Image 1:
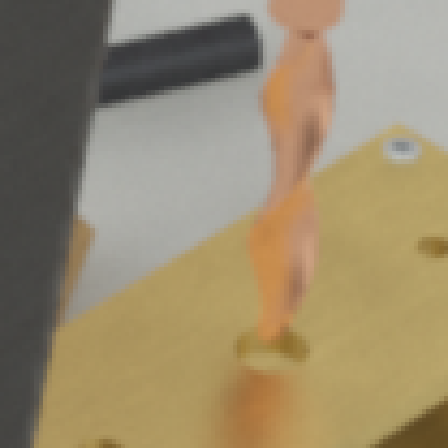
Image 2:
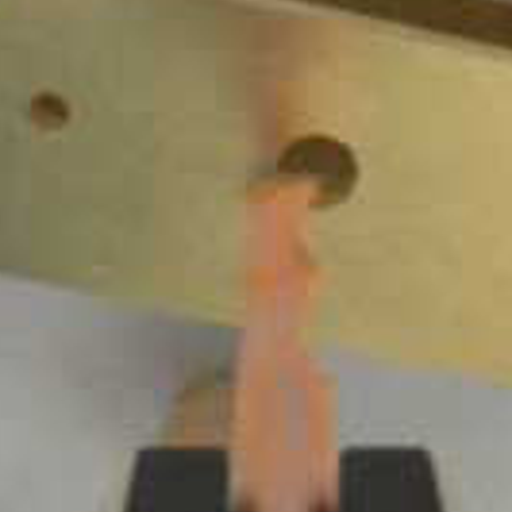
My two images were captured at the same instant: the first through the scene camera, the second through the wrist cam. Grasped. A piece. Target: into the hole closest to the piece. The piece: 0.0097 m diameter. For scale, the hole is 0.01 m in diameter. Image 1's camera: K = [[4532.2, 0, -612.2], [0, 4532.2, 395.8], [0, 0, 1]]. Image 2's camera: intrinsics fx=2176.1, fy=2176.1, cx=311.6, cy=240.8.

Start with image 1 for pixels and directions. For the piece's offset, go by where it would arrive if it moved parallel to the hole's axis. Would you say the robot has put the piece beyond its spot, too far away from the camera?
Yes
